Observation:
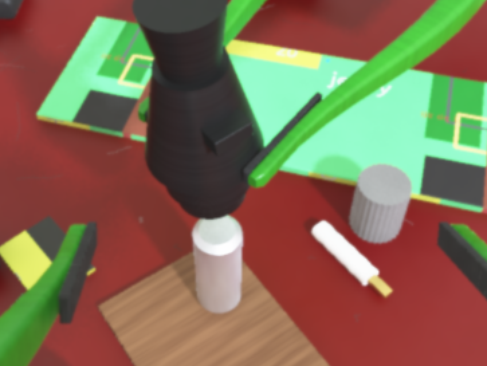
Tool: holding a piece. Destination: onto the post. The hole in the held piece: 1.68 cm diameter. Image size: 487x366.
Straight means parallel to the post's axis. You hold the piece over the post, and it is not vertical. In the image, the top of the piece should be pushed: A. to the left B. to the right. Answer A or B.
B
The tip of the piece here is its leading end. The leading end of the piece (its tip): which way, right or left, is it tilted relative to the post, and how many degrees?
Right, 4°
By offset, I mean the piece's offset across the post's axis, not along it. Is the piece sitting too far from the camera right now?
No
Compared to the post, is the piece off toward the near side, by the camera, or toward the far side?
Toward the near side, 2 mm.
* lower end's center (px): (211, 191)
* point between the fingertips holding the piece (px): (194, 148)
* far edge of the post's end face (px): (216, 214)
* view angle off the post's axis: 34°
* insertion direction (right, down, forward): [0.05, 0.65, 0.76]
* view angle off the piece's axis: 37°
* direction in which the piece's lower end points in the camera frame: [0.12, 0.63, 0.77]
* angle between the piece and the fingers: 92°
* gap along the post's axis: 22 mm
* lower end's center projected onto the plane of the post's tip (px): (213, 234)
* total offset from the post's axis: 2 mm
